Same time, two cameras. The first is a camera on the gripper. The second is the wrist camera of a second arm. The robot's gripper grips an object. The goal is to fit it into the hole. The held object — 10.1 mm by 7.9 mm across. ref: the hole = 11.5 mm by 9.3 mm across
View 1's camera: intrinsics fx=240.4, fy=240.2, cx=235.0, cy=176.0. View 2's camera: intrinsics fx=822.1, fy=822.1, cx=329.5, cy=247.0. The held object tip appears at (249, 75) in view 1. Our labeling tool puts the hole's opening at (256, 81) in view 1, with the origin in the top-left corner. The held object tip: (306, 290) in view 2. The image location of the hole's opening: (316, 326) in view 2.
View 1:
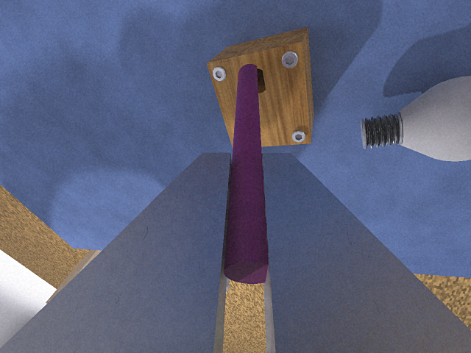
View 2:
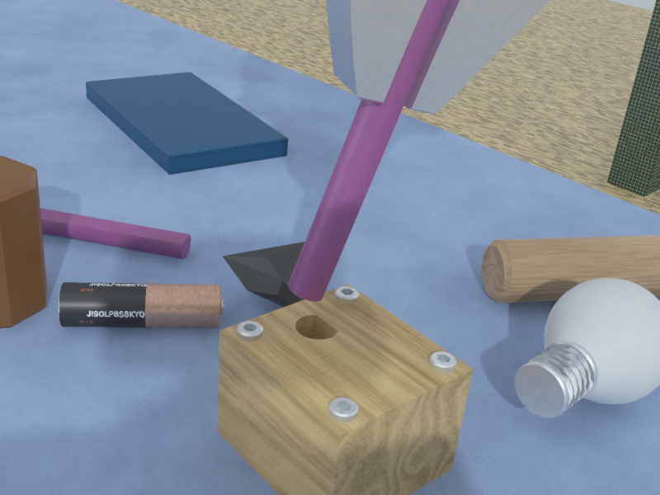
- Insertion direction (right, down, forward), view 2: [-0.09, 0.88, 0.47]
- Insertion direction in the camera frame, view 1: [0.28, -0.63, 0.72]
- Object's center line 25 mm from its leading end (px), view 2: (339, 208)
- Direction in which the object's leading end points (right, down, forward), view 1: [0.04, -0.72, 0.69]
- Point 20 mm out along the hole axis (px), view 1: (245, 98)

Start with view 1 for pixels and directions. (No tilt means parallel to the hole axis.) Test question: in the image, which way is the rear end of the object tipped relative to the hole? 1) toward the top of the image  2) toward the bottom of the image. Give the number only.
2

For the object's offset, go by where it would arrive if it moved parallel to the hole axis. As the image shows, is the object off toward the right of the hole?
No

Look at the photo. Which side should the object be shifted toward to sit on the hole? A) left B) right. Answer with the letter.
B

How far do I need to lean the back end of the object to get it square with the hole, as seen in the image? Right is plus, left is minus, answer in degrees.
-14°

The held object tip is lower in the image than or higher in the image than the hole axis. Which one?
Higher
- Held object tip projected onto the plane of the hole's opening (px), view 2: (303, 317)
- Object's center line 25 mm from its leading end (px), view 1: (249, 106)
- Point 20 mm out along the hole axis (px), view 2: (323, 261)

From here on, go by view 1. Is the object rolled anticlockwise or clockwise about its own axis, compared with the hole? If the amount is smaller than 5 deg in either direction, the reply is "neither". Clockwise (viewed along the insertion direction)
Clockwise
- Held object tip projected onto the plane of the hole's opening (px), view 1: (254, 69)
